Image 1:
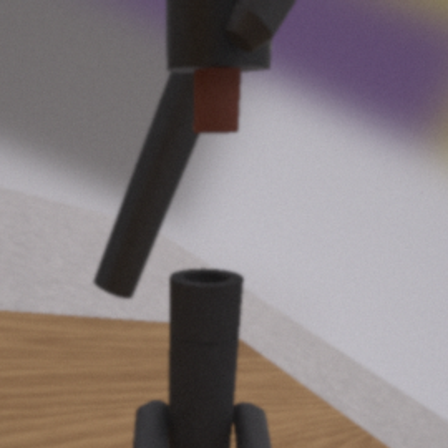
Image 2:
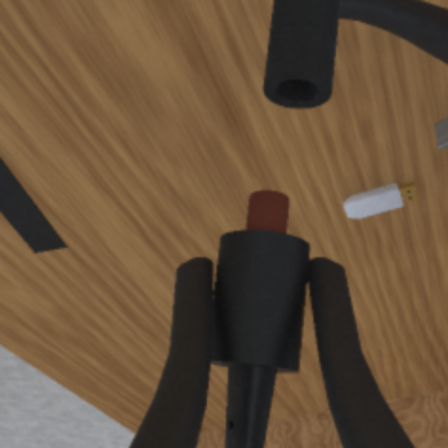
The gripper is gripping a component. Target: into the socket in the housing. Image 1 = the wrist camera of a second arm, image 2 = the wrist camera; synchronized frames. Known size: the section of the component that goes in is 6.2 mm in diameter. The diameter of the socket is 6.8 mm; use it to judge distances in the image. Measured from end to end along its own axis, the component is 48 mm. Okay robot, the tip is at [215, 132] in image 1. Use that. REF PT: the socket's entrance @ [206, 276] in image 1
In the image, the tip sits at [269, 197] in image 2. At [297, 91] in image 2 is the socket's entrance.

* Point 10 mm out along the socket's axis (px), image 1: [209, 206]
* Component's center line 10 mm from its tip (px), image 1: [218, 45]
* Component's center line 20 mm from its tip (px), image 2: [256, 325]
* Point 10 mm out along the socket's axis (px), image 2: [291, 148]
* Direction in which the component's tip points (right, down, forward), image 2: [0.11, -0.98, 0.18]
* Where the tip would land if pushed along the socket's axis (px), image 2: [282, 84]
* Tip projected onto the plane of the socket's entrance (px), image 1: [209, 272]

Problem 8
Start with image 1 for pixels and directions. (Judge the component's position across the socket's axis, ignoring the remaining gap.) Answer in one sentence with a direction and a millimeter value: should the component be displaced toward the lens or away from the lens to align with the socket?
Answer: It should be displaced 3.1 mm toward the lens.

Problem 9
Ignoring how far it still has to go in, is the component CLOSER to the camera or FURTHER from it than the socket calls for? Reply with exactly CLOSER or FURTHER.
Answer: FURTHER

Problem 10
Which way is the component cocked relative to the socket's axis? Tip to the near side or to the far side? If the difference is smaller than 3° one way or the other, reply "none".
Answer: none

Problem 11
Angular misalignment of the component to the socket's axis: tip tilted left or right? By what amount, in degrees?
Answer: 0.9° right
